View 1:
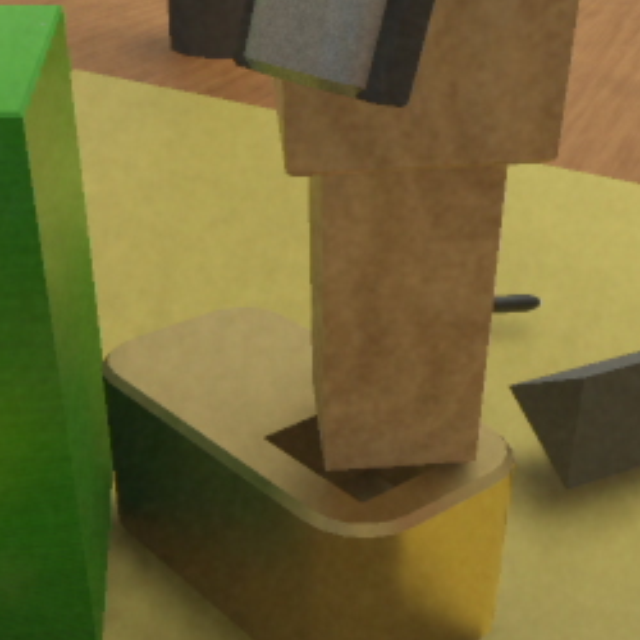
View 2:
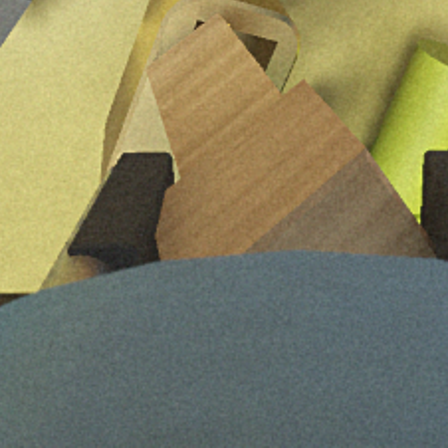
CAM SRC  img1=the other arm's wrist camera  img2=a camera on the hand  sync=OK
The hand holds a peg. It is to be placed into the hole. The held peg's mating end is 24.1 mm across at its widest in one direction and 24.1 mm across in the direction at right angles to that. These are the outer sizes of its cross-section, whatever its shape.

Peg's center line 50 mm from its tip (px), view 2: [270, 182]
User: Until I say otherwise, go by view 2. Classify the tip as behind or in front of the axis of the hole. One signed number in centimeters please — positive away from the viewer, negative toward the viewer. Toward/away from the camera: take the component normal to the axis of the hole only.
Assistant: -0.29
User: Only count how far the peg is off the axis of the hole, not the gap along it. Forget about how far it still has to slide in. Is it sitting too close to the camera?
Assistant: Yes
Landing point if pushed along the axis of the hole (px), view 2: [206, 65]
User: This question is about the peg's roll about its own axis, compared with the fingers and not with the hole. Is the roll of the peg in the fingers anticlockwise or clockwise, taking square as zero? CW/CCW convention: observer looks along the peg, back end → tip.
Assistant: Anticlockwise
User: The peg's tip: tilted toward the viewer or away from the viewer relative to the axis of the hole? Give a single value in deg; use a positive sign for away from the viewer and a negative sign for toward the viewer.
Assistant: 1
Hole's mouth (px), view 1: [366, 442]
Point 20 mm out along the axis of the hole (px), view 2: [235, 108]
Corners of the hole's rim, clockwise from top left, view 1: [262, 437], [371, 391], [473, 448], [361, 503]
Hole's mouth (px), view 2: [223, 69]
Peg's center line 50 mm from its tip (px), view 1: [401, 135]
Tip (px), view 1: [390, 422]
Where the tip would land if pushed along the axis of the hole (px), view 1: [389, 432]
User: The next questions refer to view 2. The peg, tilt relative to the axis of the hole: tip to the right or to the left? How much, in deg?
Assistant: Left, 7 deg
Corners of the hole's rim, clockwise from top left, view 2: [197, 19], [278, 41], [247, 113], [167, 96]
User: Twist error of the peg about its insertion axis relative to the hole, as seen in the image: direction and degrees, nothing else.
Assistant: clockwise 35°
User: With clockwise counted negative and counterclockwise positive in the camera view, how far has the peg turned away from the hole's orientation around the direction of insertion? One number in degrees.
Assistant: -35°
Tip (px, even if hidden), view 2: [206, 68]
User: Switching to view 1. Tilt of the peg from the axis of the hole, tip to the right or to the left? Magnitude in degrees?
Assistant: Right, 1 deg
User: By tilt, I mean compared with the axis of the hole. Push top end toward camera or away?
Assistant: away
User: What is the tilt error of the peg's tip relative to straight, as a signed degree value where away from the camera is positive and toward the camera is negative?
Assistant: +7°
